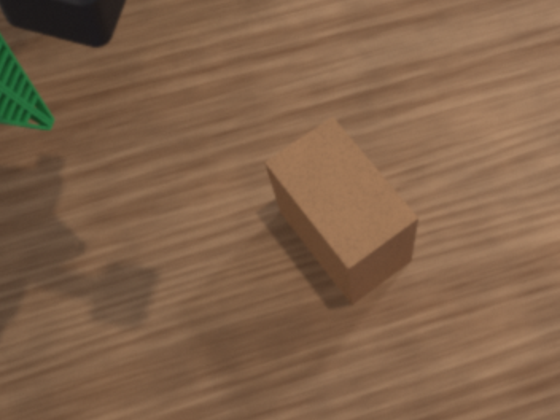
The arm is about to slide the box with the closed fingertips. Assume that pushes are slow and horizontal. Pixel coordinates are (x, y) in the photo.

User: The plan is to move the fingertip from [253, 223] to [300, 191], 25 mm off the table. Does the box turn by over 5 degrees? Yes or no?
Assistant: Yes
